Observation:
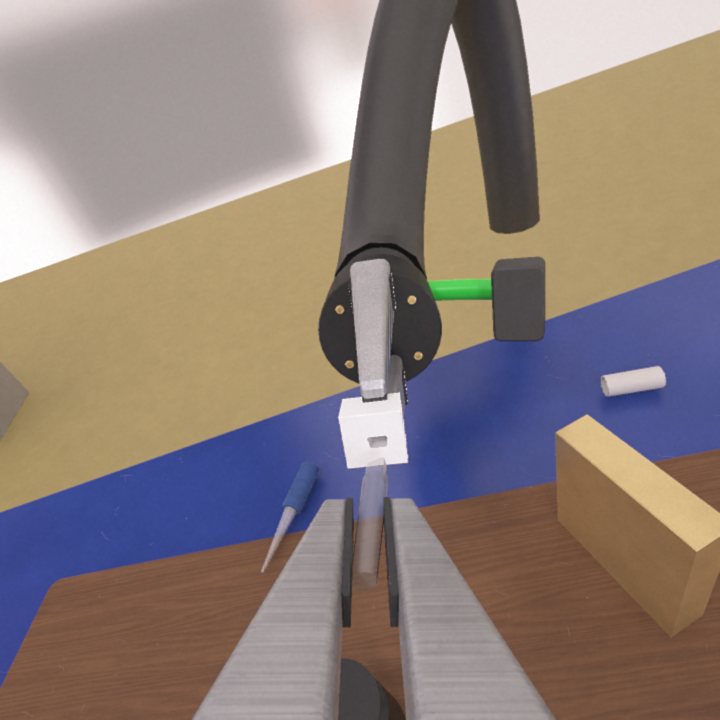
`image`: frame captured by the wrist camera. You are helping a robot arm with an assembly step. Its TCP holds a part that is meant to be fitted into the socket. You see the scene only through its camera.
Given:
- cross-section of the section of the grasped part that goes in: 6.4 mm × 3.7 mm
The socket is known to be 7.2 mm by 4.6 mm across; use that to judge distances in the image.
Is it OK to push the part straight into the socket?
Not yet. Tilt the part's back end 3° right, pivoting on its leading end. Turn it 18° clockwise, as seen from its back end. Then guide it straight in.
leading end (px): (377, 464)
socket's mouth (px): (378, 442)
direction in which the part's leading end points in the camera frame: [0.10, -0.33, 0.94]
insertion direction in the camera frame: [0.05, -0.33, 0.94]
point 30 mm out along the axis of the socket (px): (376, 492)
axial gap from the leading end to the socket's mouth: 14.3 mm
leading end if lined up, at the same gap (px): (377, 463)
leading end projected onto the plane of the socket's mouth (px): (378, 443)
